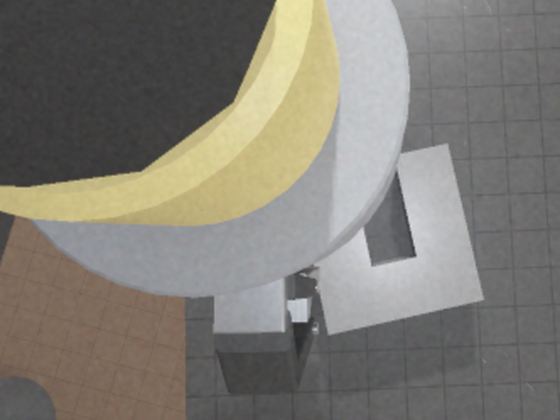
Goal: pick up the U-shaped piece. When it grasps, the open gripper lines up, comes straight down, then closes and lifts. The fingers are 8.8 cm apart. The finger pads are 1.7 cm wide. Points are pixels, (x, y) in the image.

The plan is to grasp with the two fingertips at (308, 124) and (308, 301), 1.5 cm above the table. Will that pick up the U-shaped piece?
No
